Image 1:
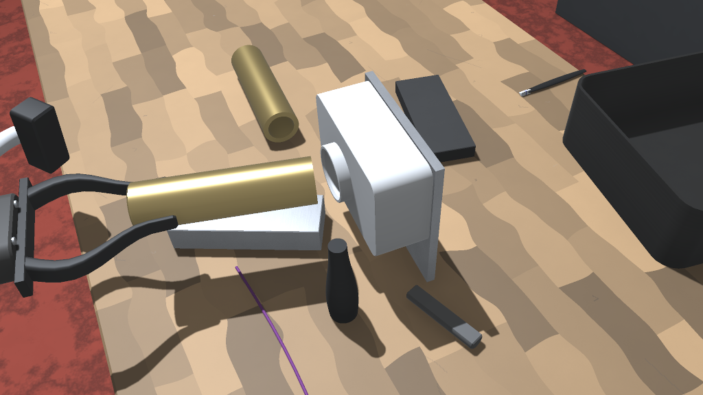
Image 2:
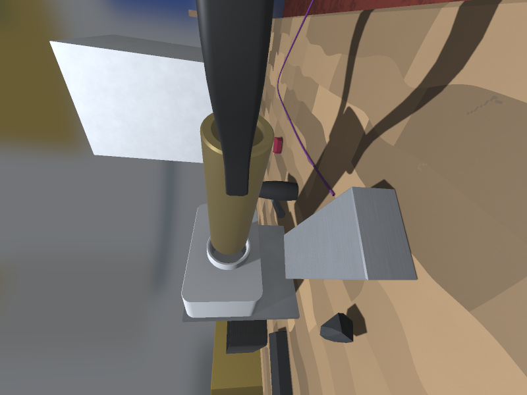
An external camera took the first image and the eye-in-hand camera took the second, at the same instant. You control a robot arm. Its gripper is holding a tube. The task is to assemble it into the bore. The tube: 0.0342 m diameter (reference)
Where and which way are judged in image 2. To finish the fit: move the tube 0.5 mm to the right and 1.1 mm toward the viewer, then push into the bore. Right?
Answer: No. Swing the tube's rear end 12° away from the viewer, pivoting on its tip. Then make that move, and guide it straight in.
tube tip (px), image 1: (314, 180)
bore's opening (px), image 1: (330, 174)
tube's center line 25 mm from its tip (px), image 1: (278, 185)
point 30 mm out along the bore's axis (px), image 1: (290, 186)
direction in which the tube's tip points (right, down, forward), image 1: [0.98, -0.15, 0.09]
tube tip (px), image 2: (229, 236)
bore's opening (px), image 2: (229, 245)
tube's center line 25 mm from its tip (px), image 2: (230, 225)
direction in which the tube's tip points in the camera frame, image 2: [-0.15, 0.55, 0.82]
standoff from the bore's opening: 12.5 mm
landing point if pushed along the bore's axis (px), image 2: (228, 244)
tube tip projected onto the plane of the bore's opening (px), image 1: (330, 175)
